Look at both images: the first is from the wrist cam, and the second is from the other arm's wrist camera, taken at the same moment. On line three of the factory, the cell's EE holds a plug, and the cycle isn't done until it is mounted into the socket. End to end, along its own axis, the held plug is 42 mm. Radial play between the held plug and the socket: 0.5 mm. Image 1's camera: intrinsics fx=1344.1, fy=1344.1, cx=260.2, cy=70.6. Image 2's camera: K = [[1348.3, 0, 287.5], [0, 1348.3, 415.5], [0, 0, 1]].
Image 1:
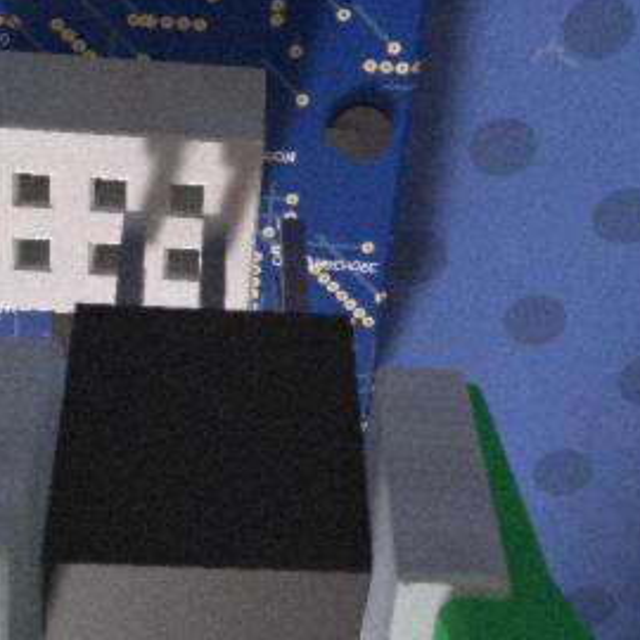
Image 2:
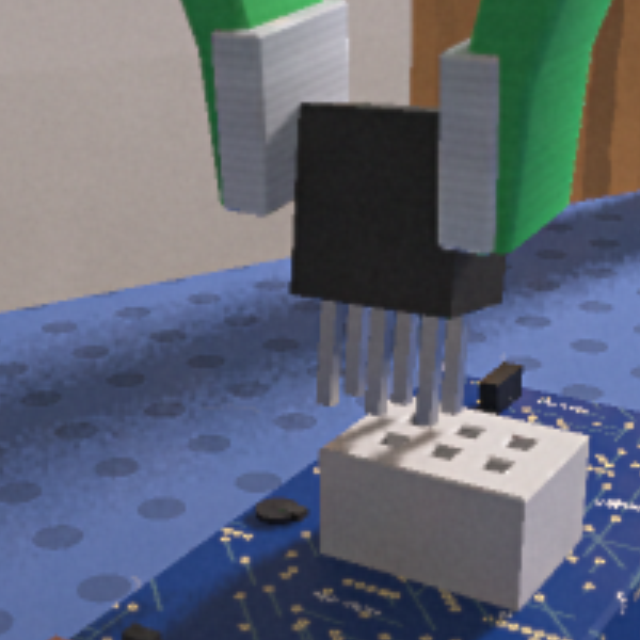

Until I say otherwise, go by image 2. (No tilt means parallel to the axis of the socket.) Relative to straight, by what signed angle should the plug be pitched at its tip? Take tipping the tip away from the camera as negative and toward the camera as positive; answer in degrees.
-9°
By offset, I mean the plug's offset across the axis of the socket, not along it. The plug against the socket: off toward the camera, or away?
away
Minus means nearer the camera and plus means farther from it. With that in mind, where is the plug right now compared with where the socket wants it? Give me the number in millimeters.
+5.4 mm
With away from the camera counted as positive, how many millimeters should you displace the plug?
-5.4 mm
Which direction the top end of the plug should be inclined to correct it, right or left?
It should be inclined to the left.
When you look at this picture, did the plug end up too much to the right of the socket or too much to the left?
left
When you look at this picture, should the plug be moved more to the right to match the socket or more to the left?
right
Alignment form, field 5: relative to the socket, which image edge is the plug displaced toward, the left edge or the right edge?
Left edge
